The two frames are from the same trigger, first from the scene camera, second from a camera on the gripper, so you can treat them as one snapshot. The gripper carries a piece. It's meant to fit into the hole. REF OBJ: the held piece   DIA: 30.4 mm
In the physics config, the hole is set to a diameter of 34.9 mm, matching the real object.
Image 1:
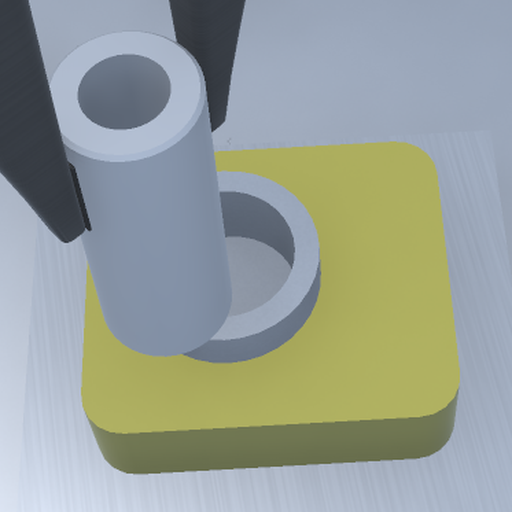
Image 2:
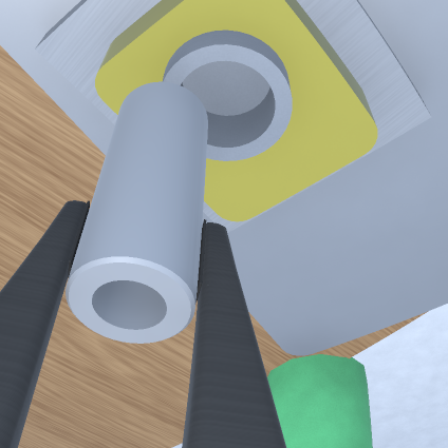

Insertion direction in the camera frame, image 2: [0.21, -0.65, 0.73]
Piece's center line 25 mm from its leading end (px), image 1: (155, 242)
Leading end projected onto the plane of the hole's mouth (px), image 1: (171, 316)
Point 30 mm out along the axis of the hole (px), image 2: (223, 154)
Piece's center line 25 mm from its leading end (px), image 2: (155, 164)
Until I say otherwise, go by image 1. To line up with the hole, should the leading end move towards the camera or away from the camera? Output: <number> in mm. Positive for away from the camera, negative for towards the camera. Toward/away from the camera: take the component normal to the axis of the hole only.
14.2
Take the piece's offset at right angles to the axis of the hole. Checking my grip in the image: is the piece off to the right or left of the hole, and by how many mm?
Left, 15.3 mm
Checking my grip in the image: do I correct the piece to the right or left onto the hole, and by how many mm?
Right, 15.3 mm
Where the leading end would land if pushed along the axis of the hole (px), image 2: (166, 106)
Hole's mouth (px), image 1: (223, 252)
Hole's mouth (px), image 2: (225, 106)
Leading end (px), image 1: (166, 296)
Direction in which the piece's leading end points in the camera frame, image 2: [0.19, -0.65, 0.74]
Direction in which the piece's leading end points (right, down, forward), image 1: [0.02, 0.59, 0.81]
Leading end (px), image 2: (163, 121)
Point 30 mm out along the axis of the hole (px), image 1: (213, 188)
